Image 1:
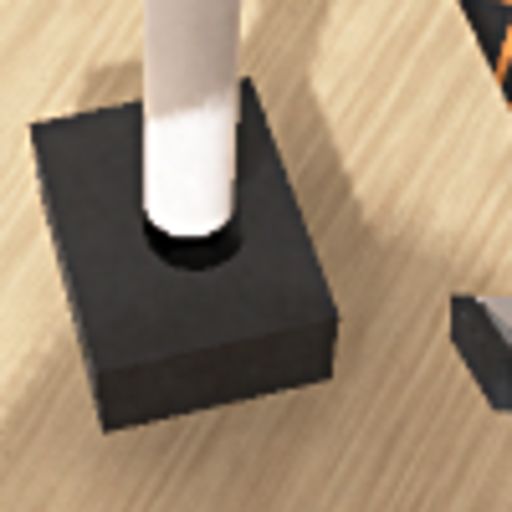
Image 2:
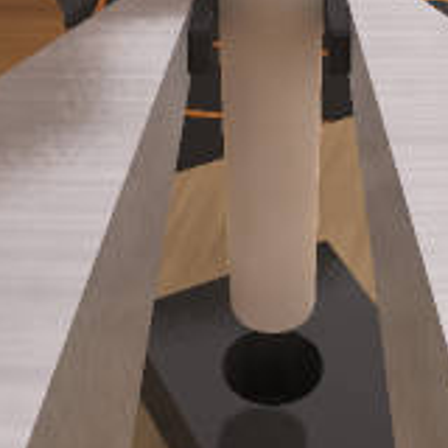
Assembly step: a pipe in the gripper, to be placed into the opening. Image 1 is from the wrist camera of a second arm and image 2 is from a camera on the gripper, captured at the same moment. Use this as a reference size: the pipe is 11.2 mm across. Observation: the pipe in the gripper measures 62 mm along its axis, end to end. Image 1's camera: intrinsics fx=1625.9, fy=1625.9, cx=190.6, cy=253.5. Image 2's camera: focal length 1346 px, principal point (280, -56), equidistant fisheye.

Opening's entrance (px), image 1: (195, 227)
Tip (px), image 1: (189, 202)
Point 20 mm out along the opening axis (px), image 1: (194, 137)
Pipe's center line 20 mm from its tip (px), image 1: (191, 93)
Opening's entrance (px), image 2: (272, 366)
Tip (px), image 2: (272, 299)
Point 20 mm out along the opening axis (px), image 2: (271, 266)
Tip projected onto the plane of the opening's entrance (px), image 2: (272, 348)
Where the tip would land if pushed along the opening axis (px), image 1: (190, 246)

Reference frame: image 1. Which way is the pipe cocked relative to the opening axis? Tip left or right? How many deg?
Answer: 1 degree left

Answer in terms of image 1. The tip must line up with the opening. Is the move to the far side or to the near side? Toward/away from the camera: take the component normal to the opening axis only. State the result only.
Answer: Far side

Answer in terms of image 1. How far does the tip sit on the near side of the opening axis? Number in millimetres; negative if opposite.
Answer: 3

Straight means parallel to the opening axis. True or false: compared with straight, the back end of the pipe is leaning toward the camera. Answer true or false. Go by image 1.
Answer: false

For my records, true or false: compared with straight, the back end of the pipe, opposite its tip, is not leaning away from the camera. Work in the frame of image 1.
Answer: False

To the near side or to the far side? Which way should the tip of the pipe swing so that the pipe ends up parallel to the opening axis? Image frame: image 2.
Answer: Near side

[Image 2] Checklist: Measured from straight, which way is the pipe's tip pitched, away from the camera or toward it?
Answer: The tip is pitched 5° away from the camera.
